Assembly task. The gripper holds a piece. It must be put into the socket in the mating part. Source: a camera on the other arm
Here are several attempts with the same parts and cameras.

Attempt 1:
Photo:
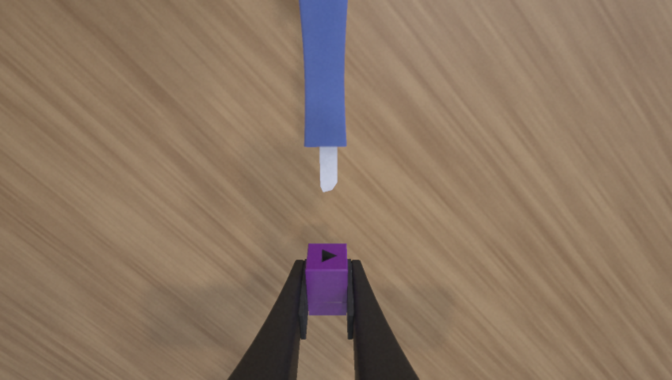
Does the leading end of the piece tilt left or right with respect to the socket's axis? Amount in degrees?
left, 0.3 degrees
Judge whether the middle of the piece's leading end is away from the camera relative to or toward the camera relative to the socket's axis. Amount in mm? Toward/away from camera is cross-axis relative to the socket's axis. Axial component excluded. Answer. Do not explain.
away, 3.8 mm
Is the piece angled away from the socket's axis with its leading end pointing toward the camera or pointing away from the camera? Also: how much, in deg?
toward, 9.6 degrees
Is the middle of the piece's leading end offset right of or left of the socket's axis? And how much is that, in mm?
right, 0.2 mm

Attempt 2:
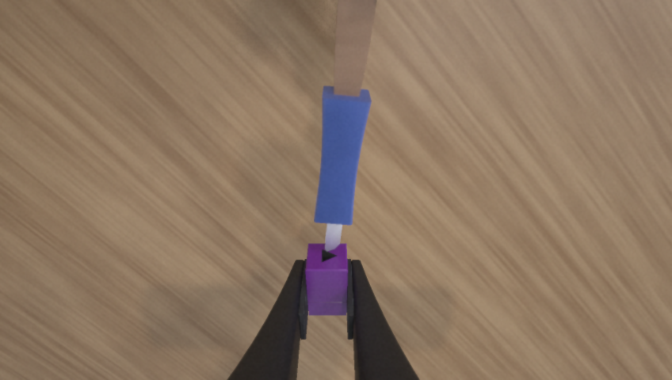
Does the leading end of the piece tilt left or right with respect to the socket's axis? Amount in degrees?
left, 5.2 degrees
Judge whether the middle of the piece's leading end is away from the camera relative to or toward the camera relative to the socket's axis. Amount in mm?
away, 1.9 mm
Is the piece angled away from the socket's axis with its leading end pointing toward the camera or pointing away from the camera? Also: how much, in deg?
away, 0.4 degrees
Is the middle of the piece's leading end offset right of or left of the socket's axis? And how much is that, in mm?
right, 0.9 mm
